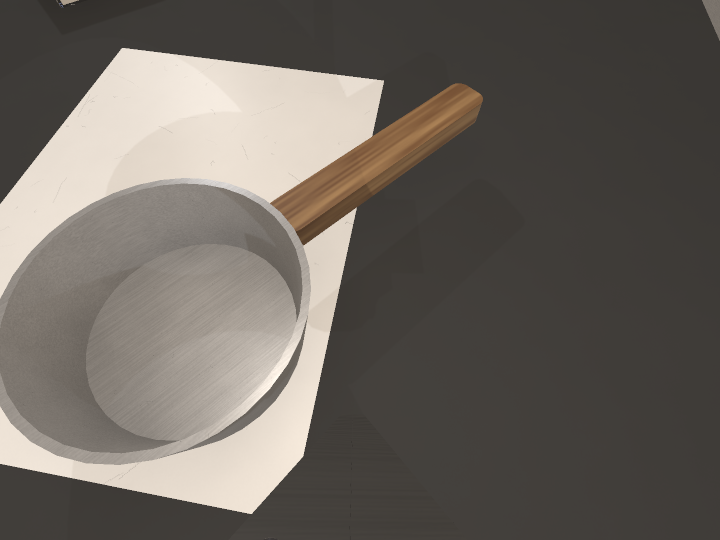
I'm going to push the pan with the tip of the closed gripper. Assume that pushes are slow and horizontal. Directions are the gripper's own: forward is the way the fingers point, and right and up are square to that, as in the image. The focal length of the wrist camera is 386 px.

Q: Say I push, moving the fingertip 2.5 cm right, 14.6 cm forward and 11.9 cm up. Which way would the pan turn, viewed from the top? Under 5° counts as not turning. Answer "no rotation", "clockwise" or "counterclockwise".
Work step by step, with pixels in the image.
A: The push goes from (352, 431) to (402, 94).
In the image, it goes mostly up.
The center of mass is at (207, 303). Projected to the push's height, it's at (191, 284).
The push's line passes right of the center of mass.
Pushing up, right of the center of mass, turns it counterclockwise.
Answer: counterclockwise

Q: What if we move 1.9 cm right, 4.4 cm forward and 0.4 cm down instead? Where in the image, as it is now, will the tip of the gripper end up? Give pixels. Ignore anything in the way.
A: (393, 367)

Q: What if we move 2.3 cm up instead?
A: (352, 378)
